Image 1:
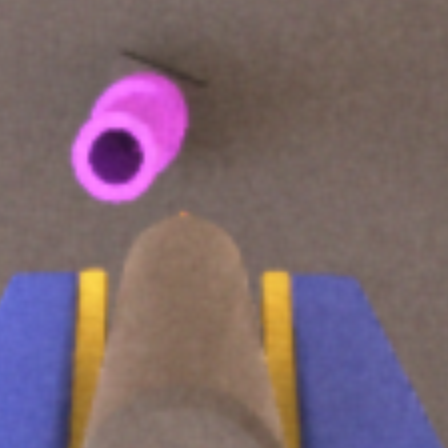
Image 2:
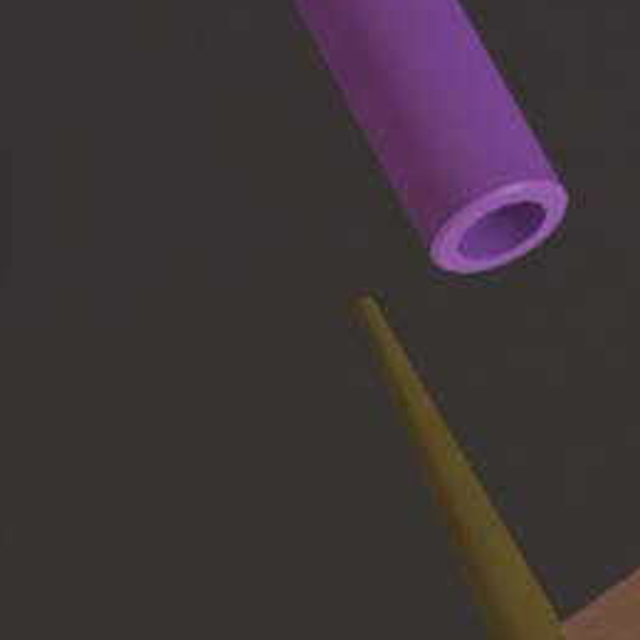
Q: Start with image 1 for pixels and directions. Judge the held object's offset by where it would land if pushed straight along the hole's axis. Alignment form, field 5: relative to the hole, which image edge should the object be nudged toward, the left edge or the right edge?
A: Left edge
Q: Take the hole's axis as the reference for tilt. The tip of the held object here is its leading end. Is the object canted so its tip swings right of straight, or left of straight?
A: Left
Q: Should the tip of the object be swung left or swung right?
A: It should be swung right.
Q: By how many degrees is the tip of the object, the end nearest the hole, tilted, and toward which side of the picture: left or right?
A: 2° to the left
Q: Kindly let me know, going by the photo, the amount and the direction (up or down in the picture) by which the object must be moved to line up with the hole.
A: Up, 8 mm
